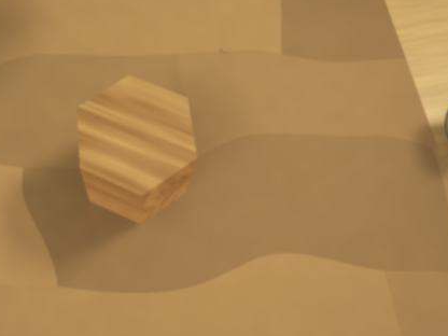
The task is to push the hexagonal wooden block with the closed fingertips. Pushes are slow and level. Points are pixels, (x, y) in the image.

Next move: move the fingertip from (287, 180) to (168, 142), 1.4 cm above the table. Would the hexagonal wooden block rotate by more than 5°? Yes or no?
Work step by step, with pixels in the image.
In the image, it goes mostly left.
The center of mass is at (135, 152). Projected to the push's height, it's at (135, 158).
The push's line passes above the center of mass.
Pushing left, above the center of mass, turns it counterclockwise.
Answer: Yes
